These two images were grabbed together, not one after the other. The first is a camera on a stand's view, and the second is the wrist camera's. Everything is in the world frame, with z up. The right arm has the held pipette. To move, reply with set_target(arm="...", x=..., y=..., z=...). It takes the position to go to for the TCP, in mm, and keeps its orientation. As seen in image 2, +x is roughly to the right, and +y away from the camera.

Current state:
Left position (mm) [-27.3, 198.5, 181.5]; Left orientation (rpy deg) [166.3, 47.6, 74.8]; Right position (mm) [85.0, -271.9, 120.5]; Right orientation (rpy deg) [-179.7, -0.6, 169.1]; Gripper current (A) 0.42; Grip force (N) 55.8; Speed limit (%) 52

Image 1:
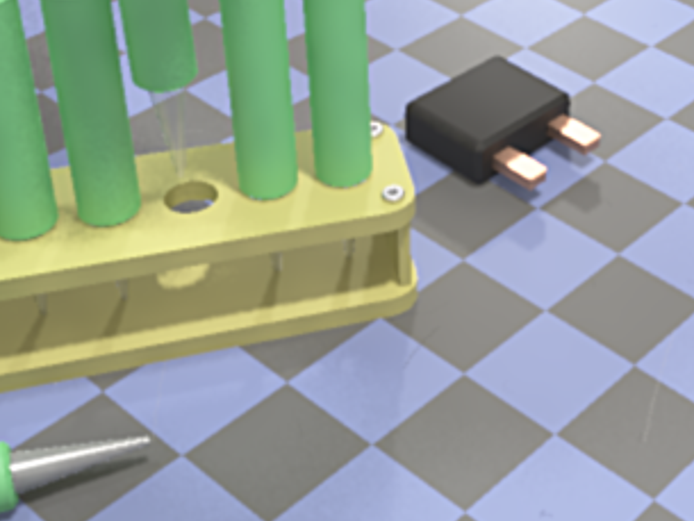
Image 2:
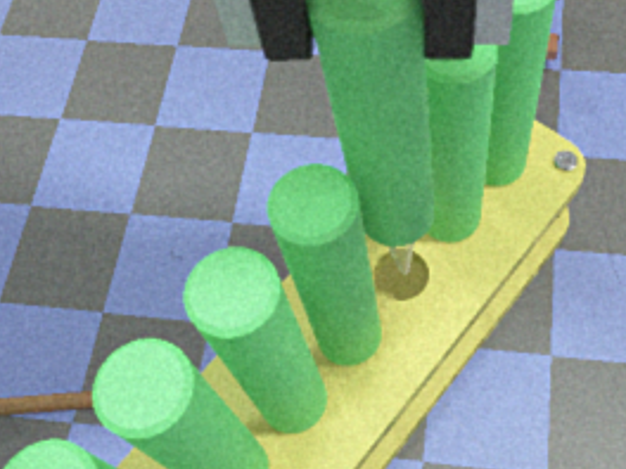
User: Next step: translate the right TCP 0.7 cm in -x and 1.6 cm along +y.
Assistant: set_target(arm="right", x=78.0, y=-255.9, z=120.5)

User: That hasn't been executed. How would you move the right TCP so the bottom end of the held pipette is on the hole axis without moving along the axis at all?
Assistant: set_target(arm="right", x=84.5, y=-268.9, z=120.5)
